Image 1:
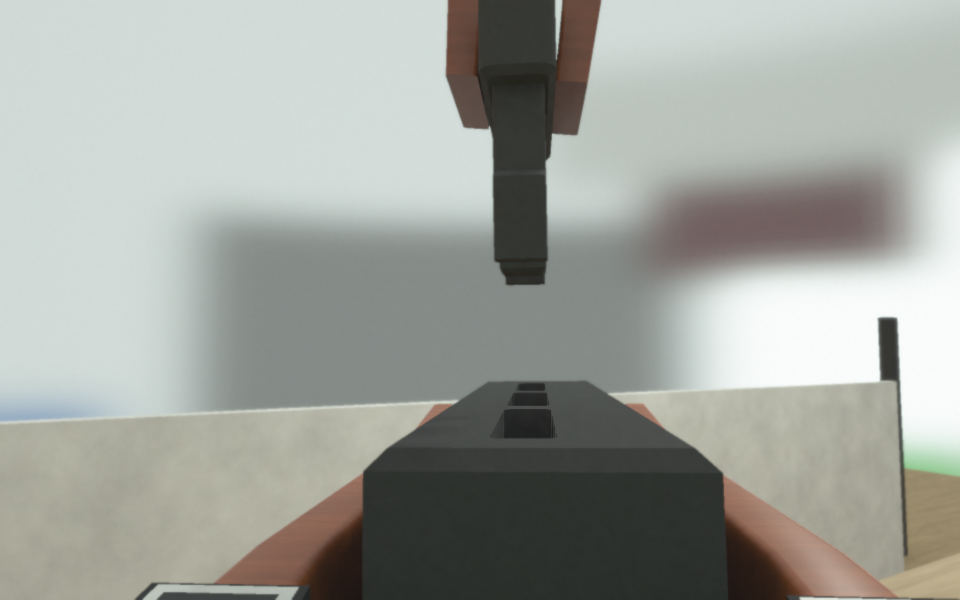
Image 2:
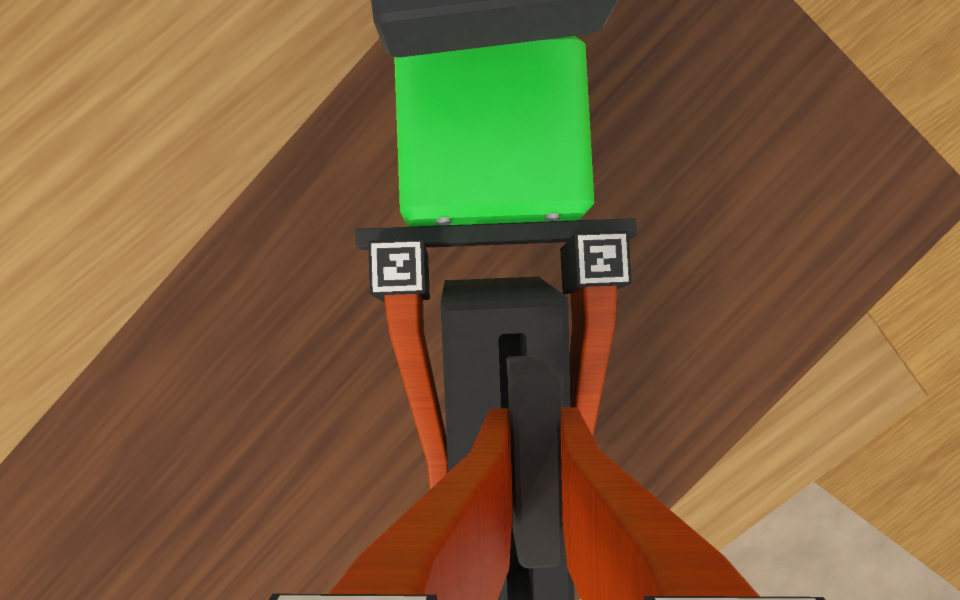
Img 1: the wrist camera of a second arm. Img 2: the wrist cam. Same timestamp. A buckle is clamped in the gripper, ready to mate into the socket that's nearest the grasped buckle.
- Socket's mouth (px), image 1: (525, 420)
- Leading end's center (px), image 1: (523, 273)
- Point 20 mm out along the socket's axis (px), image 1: (523, 287)
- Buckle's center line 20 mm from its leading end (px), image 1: (521, 144)
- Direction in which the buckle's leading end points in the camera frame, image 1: [0.01, 1.00, -0.08]
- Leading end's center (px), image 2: (521, 419)
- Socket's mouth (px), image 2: (514, 398)
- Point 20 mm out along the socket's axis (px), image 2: (521, 419)
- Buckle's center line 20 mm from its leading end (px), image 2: (530, 446)
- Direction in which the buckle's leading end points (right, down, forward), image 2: [-0.04, -0.12, 0.99]
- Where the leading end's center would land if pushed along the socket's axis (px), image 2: (514, 397)
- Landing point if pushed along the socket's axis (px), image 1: (525, 421)

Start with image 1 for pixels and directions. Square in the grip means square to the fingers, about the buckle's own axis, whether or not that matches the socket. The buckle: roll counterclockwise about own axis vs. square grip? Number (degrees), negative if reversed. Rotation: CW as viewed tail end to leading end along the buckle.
0.0
